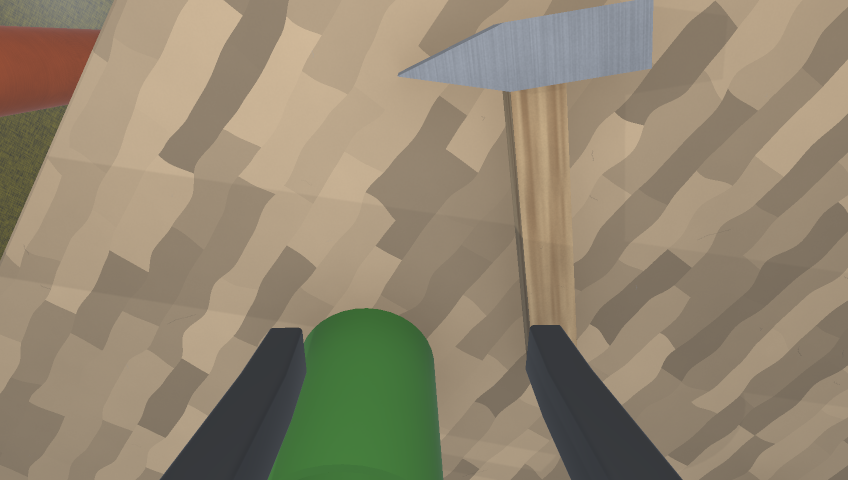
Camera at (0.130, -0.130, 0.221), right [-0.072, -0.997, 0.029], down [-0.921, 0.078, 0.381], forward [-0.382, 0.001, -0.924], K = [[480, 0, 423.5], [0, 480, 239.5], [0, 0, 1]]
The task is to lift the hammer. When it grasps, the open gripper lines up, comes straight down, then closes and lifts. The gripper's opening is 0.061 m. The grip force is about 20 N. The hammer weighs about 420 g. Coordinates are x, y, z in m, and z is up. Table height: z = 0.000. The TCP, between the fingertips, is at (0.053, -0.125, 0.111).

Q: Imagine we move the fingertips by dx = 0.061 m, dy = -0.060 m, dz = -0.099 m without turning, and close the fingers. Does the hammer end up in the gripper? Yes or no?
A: No
